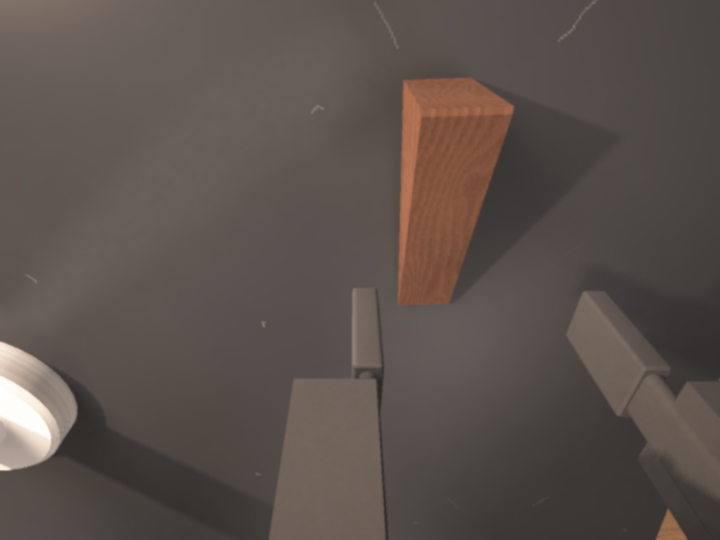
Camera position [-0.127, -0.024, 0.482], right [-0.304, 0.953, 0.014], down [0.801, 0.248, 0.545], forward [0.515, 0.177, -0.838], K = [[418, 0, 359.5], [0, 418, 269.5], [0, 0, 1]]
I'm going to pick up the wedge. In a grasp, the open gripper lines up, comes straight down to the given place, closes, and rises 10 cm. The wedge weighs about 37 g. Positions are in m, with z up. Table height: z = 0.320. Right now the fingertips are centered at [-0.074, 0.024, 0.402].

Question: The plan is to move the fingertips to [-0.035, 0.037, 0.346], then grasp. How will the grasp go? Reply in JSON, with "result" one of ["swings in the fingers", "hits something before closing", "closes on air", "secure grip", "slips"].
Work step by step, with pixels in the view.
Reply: Open fingertips: [368, 304] and [486, 306]
Their height above the table: 0.026 m
Way in: clear.
Between the pads: nothing. They close 0.012 m short of it.
Answer: {"result": "closes on air"}
